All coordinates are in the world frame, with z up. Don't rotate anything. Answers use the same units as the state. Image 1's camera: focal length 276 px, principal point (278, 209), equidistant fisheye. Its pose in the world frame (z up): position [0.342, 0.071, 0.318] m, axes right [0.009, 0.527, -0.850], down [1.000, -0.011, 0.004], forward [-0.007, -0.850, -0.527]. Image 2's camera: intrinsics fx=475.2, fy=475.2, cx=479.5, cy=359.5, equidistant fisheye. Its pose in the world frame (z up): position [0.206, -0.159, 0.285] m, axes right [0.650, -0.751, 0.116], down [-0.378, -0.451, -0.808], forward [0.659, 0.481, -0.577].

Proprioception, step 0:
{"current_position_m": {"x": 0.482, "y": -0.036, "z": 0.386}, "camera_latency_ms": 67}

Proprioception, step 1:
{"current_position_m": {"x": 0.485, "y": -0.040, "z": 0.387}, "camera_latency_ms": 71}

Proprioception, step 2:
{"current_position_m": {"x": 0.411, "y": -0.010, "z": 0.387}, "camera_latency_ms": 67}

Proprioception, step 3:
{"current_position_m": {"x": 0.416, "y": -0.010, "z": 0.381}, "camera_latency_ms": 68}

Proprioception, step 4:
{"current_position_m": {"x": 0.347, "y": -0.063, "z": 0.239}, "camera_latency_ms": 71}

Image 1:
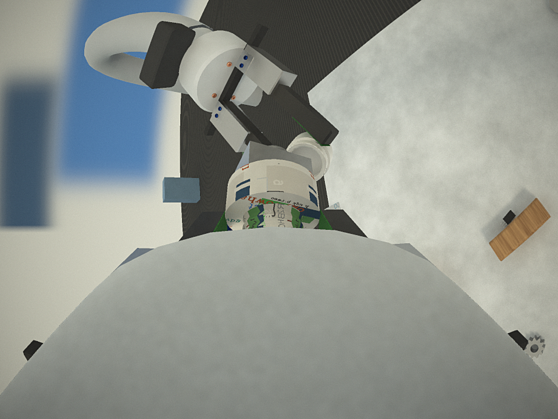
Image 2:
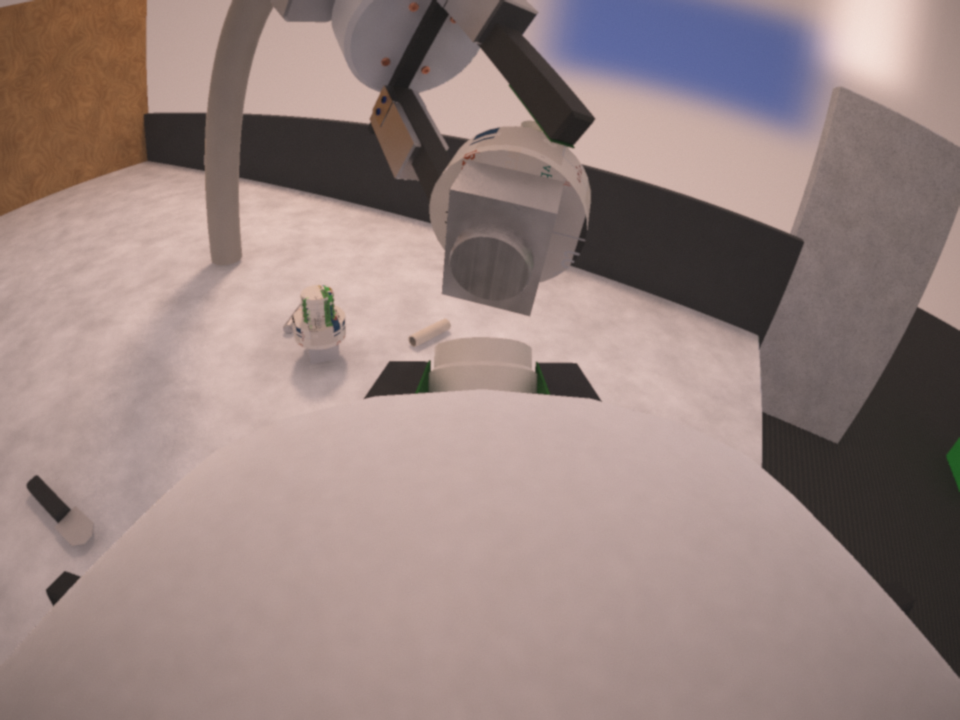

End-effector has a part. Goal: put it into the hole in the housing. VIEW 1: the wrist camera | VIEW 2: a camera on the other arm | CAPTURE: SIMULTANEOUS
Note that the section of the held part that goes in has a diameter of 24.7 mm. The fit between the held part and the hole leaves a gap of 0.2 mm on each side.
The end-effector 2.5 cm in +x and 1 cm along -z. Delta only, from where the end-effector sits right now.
{"x": 0.025, "y": 0.000, "z": -0.010}

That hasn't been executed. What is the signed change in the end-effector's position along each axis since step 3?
{"x": -0.069, "y": -0.053, "z": -0.142}

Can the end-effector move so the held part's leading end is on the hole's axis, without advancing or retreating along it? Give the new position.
{"x": 0.358, "y": -0.054, "z": 0.224}
